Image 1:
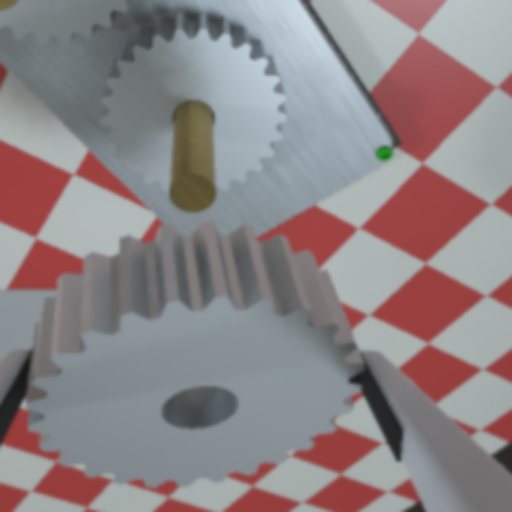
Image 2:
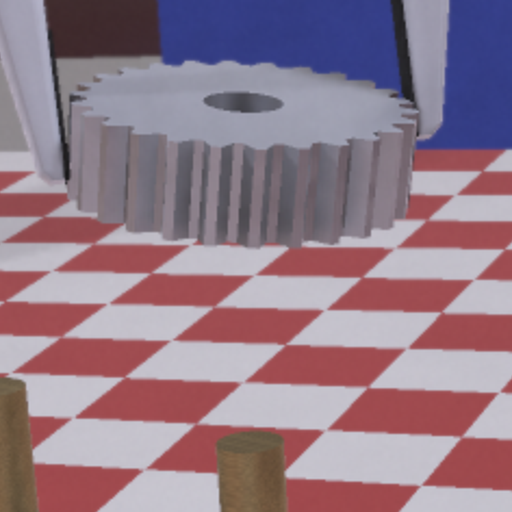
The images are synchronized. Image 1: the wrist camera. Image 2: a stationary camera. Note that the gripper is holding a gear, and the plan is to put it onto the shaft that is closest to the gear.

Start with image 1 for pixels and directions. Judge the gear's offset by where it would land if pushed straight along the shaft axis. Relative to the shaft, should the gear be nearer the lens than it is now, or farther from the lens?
Nearer

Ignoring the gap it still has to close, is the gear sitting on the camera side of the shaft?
No

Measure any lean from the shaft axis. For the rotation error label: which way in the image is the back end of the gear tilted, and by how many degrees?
Right, 7°

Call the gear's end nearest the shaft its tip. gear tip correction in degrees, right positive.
7

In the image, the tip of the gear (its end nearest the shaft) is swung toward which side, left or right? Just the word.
left

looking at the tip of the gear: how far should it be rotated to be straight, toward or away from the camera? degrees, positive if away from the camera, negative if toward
+4°

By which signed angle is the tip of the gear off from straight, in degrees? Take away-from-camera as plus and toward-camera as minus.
-4°

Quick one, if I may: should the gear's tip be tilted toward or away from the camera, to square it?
Away
